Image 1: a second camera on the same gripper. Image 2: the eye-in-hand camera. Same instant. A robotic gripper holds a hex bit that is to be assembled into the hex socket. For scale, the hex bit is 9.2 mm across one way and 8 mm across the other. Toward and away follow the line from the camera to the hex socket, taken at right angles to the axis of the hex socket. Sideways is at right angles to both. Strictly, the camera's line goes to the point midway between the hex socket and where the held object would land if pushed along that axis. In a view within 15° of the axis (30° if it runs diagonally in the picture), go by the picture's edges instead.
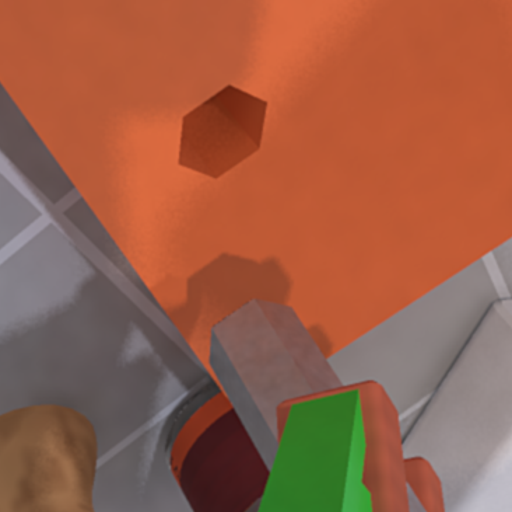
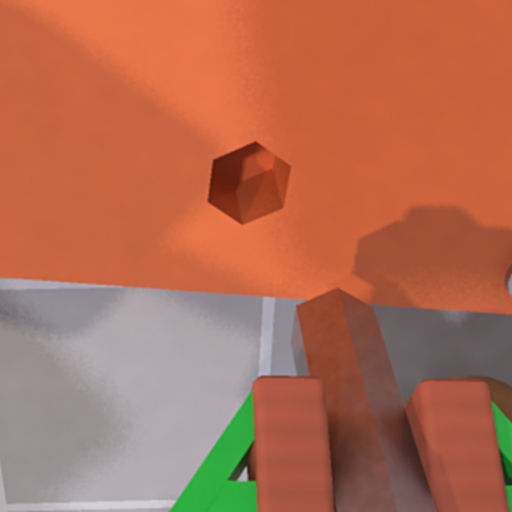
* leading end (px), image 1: [247, 331]
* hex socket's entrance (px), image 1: [222, 133]
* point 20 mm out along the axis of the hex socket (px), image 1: [326, 265]
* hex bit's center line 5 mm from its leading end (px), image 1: [269, 368]
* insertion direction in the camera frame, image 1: [-0.39, -0.72, 0.57]
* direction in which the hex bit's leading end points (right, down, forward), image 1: [-0.36, -0.73, 0.58]
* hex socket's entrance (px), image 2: [248, 184]
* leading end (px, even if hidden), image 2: [330, 322]
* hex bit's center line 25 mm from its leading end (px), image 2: [371, 489]
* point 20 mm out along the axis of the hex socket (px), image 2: [268, 273]
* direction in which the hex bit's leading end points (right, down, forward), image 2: [-0.01, -0.63, 0.77]
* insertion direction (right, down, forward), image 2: [-0.03, -0.60, 0.80]
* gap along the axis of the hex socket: 14 mm
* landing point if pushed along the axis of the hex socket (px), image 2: [311, 255]
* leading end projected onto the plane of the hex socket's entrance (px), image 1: [184, 237]
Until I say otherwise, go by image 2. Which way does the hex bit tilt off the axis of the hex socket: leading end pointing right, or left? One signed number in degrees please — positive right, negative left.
1.5
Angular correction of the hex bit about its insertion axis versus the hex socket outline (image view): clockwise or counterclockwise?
clockwise
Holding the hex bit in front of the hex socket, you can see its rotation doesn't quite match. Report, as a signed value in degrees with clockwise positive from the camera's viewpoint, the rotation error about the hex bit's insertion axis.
-3.7 degrees
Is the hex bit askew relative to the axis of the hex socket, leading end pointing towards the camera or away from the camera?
towards
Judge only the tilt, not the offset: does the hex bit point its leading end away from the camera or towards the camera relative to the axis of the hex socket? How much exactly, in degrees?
towards, 1.7°
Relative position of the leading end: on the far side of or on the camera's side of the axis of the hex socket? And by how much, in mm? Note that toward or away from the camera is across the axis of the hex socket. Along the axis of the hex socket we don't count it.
far side, 11 mm
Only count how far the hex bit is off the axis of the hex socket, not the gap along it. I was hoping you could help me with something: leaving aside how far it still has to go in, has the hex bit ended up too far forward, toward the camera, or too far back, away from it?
back
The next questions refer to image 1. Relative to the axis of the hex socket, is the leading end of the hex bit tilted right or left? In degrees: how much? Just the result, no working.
right, 2.1°
